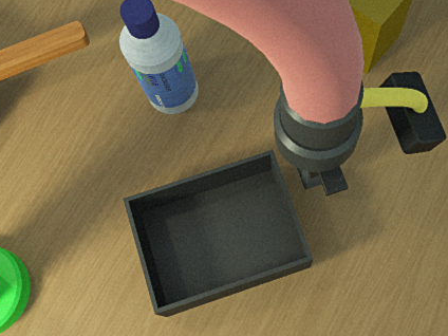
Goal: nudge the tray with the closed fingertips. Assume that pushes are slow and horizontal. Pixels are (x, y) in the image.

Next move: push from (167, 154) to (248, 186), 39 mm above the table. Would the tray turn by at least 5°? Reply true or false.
true
